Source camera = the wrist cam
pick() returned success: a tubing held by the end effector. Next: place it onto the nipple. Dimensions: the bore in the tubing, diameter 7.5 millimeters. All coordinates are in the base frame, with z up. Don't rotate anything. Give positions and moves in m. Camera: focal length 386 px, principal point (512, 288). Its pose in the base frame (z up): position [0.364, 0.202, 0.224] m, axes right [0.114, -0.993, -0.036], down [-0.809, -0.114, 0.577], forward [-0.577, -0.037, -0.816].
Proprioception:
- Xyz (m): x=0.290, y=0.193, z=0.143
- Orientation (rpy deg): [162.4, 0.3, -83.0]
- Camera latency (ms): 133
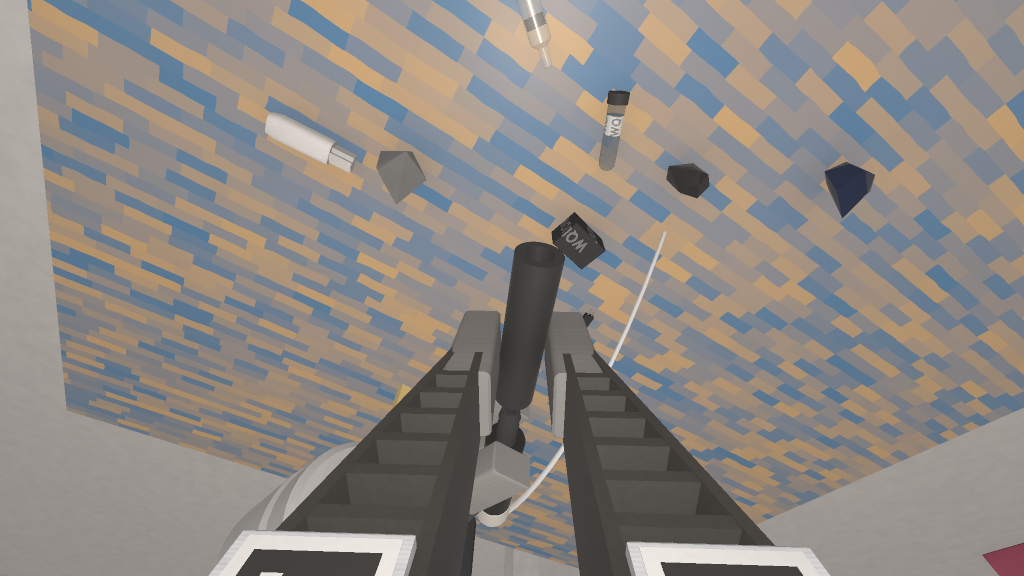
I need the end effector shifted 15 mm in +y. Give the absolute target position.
x=0.290, y=0.208, z=0.143
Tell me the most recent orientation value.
[162.4, 0.3, -83.0]
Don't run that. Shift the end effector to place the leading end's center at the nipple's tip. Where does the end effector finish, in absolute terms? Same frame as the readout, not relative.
x=0.283, y=0.193, z=0.143
